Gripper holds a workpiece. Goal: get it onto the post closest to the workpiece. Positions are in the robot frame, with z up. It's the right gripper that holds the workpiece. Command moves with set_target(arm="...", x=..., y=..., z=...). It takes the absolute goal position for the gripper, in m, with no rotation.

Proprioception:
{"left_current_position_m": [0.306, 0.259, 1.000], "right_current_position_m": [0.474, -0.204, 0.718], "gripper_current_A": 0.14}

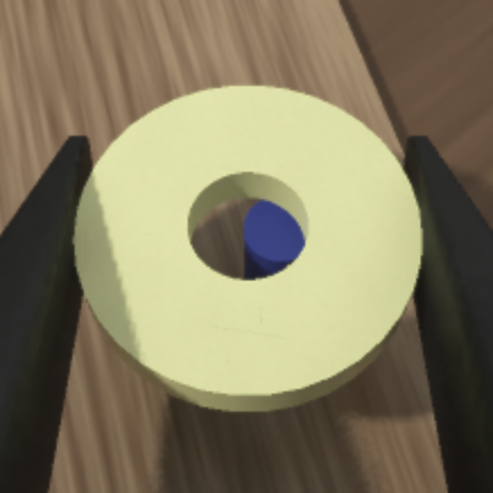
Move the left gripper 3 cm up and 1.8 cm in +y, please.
set_target(arm="left", x=0.306, y=0.277, z=1.030)
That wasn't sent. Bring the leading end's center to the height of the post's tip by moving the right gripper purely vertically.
set_target(arm="right", x=0.474, y=-0.204, z=0.717)
